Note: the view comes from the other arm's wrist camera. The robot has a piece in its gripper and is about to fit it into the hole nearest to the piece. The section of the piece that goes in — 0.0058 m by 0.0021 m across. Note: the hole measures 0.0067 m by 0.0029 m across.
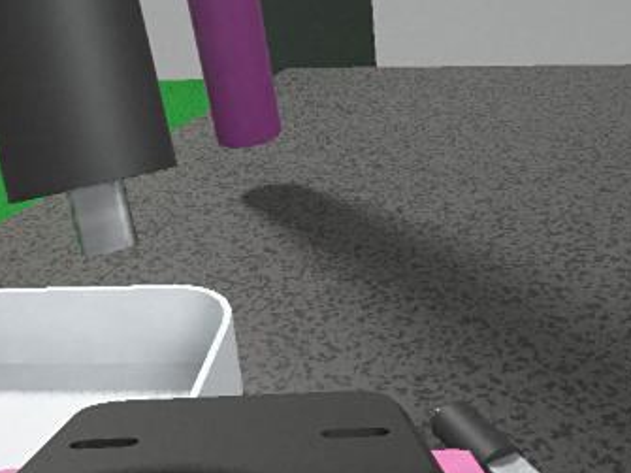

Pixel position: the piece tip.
x=110, y=251
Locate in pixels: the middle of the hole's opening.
x=104, y=443
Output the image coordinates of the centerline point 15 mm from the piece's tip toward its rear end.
x=75, y=103
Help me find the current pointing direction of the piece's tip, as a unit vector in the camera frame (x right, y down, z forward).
[0.22, 0.97, 0.03]
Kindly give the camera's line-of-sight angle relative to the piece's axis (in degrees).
86
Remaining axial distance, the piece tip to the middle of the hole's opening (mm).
18.2 mm
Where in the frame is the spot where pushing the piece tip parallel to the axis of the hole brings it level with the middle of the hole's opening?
x=115, y=438
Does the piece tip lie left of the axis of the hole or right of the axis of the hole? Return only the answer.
Right
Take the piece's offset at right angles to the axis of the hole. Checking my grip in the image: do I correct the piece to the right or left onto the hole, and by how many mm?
Left, 1.0 mm
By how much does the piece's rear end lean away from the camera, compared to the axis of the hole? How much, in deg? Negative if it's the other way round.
-2
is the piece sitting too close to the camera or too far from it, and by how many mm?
too far from the camera, 1.2 mm
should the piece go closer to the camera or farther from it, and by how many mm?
closer to the camera, 1.2 mm
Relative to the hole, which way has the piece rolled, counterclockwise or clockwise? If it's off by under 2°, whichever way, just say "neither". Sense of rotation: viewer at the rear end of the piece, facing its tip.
Clockwise
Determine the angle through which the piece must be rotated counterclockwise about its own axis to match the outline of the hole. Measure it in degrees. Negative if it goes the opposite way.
5
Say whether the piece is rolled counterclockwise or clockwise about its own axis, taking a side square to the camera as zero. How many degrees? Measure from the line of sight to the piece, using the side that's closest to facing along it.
18° clockwise
